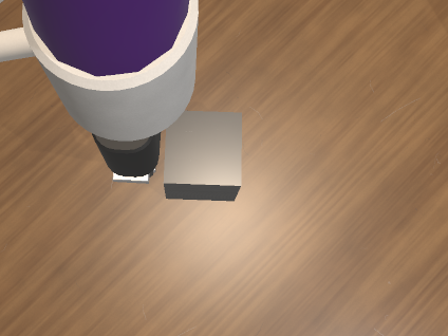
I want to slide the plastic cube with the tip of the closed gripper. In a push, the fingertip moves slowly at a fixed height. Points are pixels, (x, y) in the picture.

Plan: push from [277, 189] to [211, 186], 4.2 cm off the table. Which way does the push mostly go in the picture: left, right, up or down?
left

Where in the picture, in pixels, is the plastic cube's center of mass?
[202, 157]

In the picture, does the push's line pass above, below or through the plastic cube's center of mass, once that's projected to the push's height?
Below it

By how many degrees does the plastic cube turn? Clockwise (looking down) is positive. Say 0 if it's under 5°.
27
